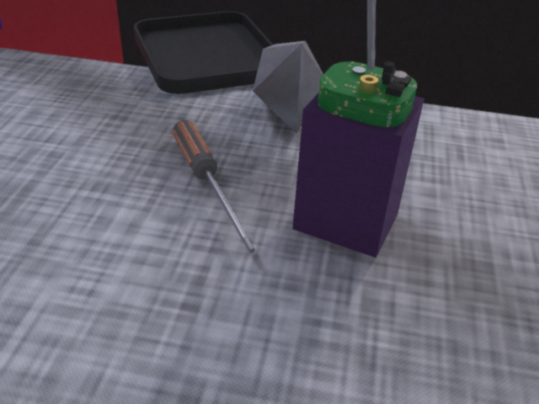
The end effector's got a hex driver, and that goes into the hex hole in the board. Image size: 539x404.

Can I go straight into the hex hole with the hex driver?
No. Tilt the hex driver's rear end 8° to the right and 4° further from the camera, pivoting on its tip. Then slide it straight in.
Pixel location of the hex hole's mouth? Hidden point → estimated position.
(369, 79)
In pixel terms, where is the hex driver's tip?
(371, 68)
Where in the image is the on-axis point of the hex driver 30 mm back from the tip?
(371, 7)
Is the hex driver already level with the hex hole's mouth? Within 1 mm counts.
no
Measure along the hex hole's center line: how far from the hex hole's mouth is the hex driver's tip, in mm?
5.7 mm
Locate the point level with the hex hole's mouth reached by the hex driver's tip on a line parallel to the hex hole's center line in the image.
(369, 79)
